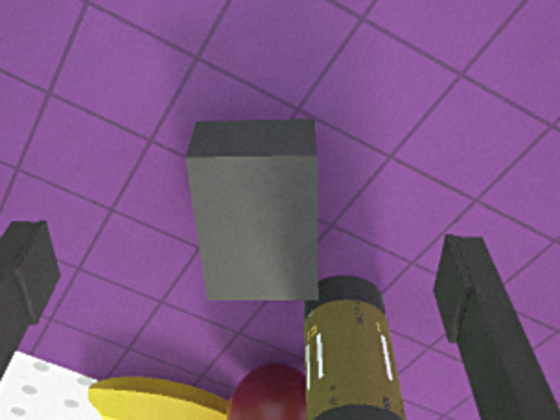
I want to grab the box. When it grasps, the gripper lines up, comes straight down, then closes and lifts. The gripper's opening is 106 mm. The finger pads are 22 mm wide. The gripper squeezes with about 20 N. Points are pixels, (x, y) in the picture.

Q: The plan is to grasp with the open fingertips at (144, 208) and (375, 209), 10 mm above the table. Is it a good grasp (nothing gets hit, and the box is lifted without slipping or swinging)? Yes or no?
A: Yes
